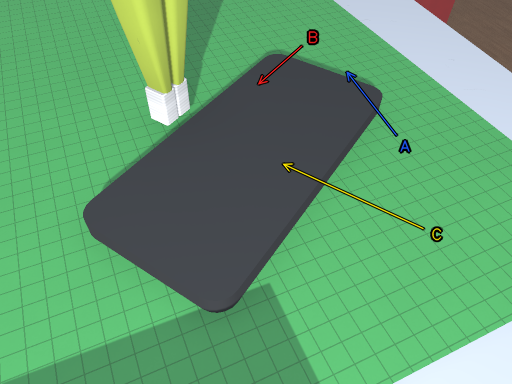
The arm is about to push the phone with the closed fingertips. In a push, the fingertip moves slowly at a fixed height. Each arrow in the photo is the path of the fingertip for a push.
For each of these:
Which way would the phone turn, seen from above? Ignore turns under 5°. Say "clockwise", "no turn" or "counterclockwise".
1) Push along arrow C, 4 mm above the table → no turn
